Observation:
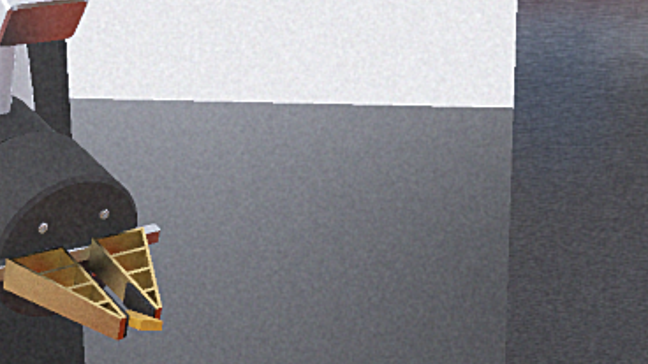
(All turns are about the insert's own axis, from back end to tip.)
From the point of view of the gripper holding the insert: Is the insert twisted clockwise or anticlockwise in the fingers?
anticlockwise
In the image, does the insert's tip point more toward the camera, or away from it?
toward
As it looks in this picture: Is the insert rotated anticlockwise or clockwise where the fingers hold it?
clockwise
